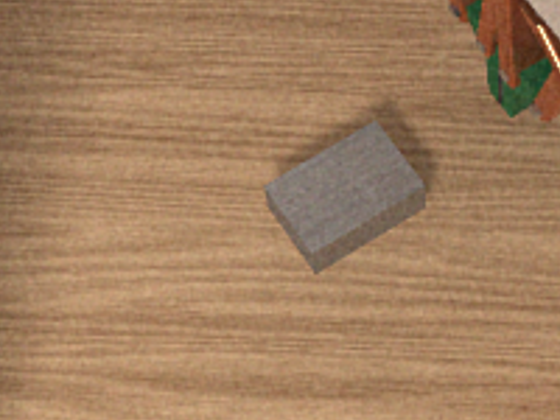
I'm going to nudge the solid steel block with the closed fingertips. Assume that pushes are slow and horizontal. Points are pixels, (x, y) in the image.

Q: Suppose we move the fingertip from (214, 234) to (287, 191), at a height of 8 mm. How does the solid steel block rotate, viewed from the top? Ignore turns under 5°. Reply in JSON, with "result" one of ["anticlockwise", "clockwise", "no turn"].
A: {"result": "clockwise"}

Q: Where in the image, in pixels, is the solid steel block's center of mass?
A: (345, 196)

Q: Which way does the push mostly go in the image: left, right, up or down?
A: right
